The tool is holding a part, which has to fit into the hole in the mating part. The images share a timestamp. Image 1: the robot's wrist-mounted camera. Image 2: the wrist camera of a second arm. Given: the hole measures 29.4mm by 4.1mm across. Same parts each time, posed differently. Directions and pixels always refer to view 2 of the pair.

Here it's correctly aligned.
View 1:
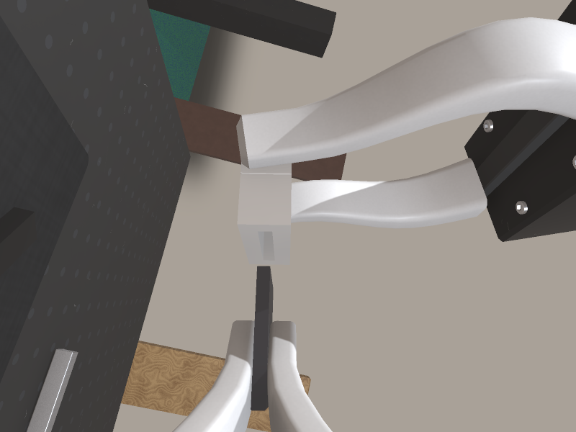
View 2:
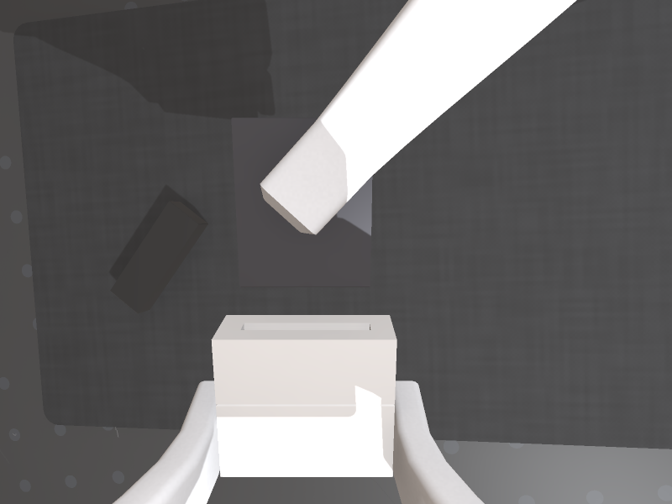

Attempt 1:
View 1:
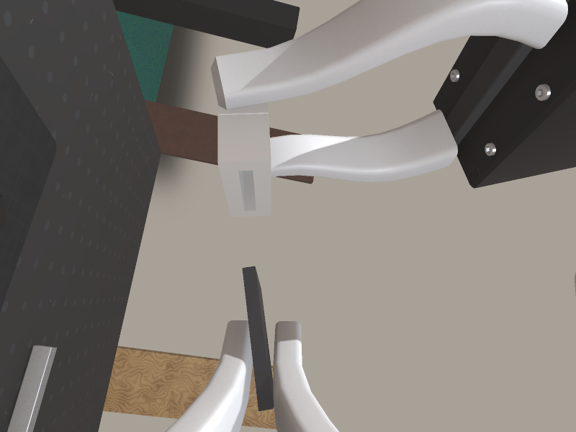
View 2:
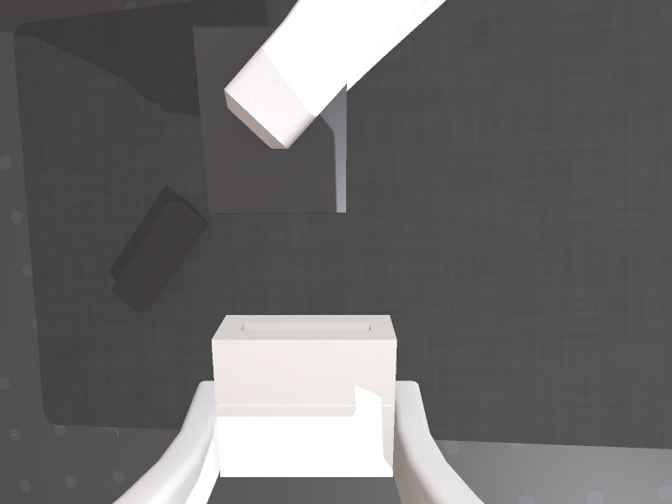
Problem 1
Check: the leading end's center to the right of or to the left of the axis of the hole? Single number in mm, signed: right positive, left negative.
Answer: -6
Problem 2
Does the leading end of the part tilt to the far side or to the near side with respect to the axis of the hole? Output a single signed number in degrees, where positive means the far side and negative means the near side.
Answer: 5
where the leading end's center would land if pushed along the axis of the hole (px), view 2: (281, 327)
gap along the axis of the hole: 27 mm

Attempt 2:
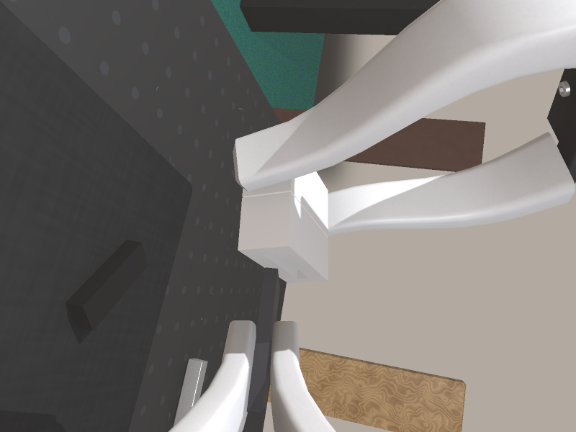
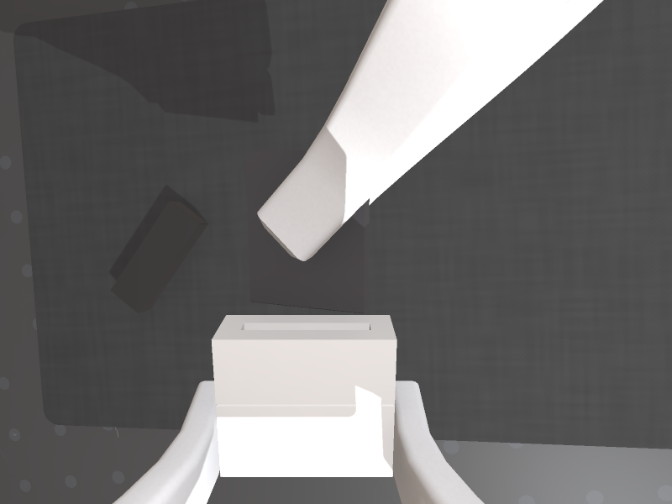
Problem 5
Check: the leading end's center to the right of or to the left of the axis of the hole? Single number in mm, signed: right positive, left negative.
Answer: 0
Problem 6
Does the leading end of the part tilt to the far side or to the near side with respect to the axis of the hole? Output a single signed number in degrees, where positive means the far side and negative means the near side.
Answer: -4
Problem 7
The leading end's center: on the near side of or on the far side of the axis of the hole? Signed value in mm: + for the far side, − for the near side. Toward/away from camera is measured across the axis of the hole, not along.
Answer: 5
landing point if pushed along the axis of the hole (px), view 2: (307, 318)
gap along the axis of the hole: 3 mm

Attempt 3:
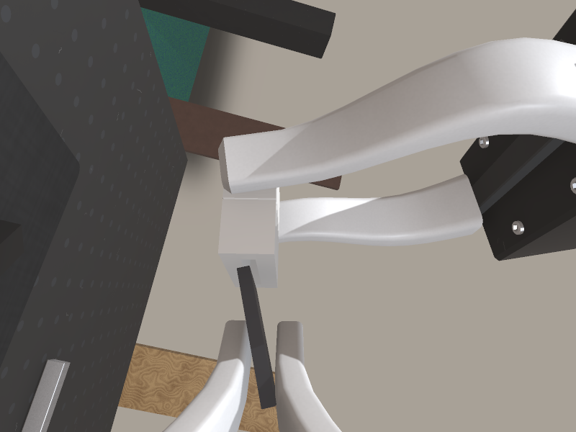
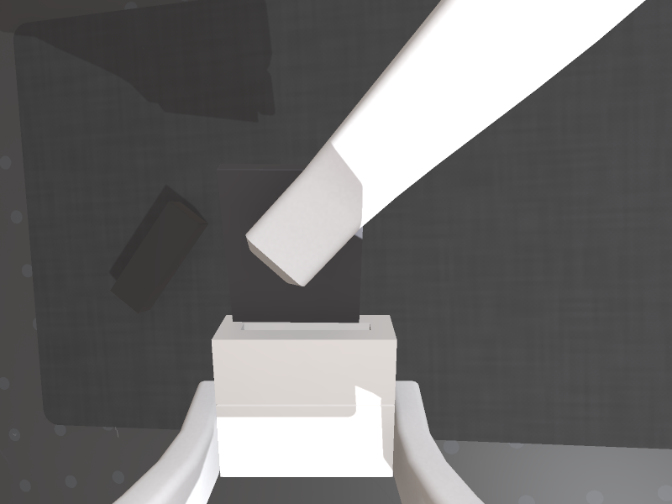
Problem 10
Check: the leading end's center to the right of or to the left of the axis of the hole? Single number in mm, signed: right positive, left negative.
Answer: -2
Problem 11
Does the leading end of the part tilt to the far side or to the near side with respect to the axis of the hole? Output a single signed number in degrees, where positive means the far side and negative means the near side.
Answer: 13
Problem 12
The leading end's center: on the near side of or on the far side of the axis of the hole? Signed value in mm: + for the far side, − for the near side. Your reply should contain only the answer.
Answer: 2
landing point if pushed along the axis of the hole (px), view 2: (296, 324)
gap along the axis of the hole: 1 mm
